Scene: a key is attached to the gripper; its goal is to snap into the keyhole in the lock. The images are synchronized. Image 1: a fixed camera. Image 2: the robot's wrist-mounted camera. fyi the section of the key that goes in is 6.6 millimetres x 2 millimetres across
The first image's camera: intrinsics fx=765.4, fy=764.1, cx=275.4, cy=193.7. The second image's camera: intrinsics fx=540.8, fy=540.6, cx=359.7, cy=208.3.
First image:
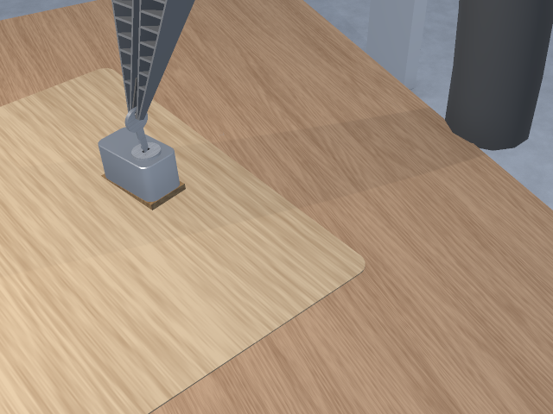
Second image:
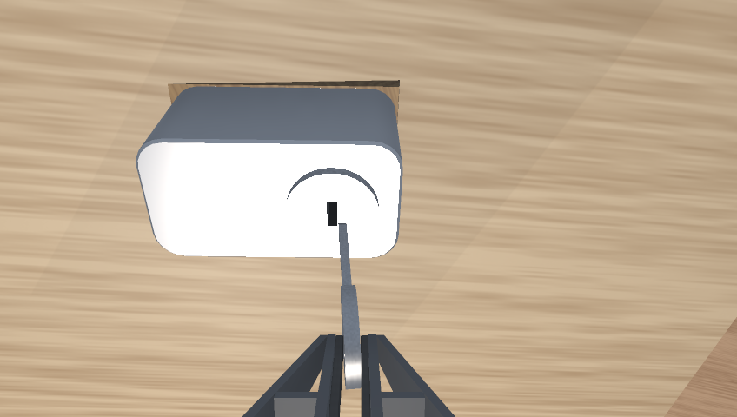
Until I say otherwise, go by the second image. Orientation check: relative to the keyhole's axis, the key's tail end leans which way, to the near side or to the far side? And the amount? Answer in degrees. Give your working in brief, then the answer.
If it were straight, the key would be seen about 36° from end-on
It's seen about 43° from end-on
Its tail end leans 43 - 36 = 7° to the far side, so its tip points to the near side
Answer: far side, 7 deg

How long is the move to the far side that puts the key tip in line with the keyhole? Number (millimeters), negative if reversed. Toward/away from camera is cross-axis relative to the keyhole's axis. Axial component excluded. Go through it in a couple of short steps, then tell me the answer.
The second image: tip at [342, 226], keyhole at [332, 214]
The first image: tip at [145, 151], keyhole at [146, 150]
Let g be the gap along the axis, d the offset away from the second image's camera, and s the offset to the right in the second image
s ≈ 2.7 mm
In the second image it looks 2.8 mm out along the axis: 0.57 g + 0.82 d - 0.01 s = 2.8
In the first image it looks -0.9 mm out along the axis: 0.84 g - 0.28 d - 0.46 s = -0.9
Solving: g = 1.3 mm, d = 2.6 mm
Answer: -2.6

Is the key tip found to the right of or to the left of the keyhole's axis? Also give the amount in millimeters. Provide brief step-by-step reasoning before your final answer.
Tip at [342, 226], keyhole at [332, 214]
Gap along the axis ≈ 1.3 mm
Pushed straight in, it lands at [342, 223]
Its miss has a component of 10.8 px right
Scale that way ≈ 4.01 px/mm
Offset = 10.8 / 4.01 = 2.7 mm
Answer: right, 2.7 mm
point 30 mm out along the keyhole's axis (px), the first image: [139, 118]
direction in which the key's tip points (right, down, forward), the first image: [0.08, 0.70, 0.71]
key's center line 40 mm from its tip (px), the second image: [352, 366]
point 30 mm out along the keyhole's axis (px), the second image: [325, 298]
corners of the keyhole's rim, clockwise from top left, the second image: [326, 202], [337, 202], [337, 225], [327, 225]
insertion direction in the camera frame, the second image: [0.00, -0.56, 0.83]
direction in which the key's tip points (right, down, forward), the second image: [-0.07, -0.66, 0.75]
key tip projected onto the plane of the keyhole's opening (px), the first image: [145, 152]
